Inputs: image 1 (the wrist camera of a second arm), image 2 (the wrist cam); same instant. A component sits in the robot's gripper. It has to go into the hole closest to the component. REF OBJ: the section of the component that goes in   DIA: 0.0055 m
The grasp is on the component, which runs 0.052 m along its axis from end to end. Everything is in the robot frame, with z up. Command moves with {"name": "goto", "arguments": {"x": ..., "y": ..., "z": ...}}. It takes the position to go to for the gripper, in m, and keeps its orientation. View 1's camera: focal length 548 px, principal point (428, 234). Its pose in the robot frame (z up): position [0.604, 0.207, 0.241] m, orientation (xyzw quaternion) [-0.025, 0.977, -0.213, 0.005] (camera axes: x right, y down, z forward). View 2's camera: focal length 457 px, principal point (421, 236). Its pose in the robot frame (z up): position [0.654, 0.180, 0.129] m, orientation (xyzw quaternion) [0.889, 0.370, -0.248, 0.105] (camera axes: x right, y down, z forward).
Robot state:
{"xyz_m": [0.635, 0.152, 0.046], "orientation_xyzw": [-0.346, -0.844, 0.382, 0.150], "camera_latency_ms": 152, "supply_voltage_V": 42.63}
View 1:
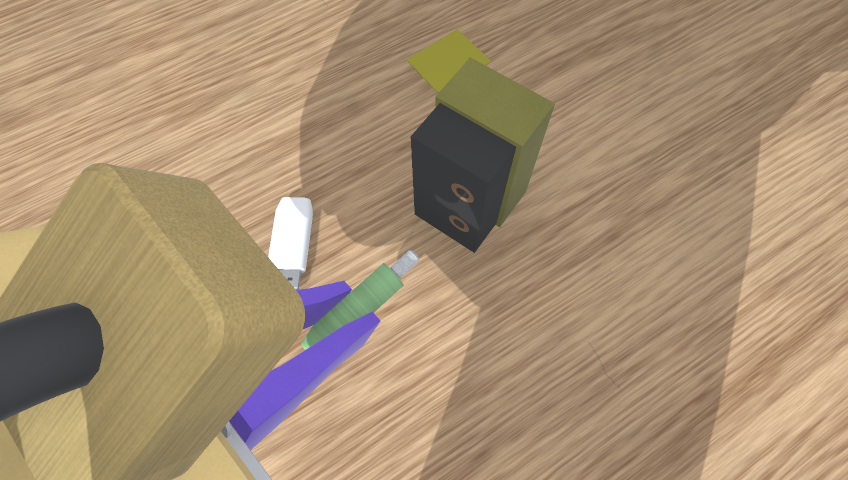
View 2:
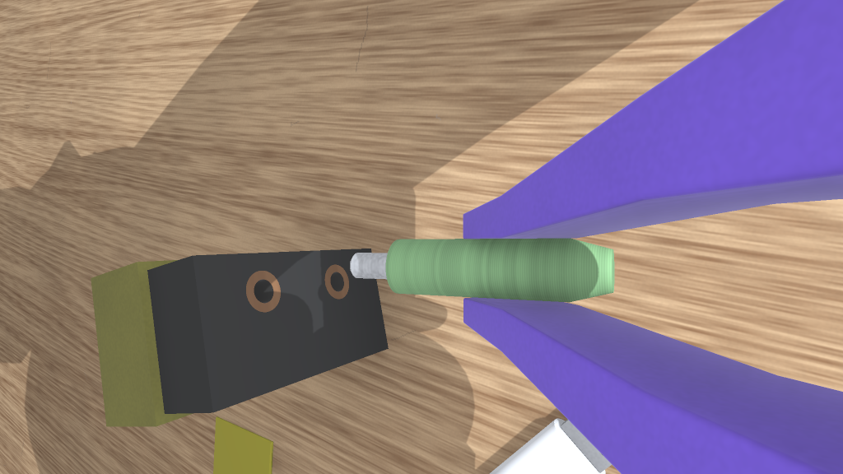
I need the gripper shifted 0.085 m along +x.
{"name": "goto", "arguments": {"x": 0.720, "y": 0.152, "z": 0.046}}

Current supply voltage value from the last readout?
42.63 V

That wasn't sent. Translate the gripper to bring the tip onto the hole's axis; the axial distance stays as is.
{"name": "goto", "arguments": {"x": 0.636, "y": 0.151, "z": 0.044}}
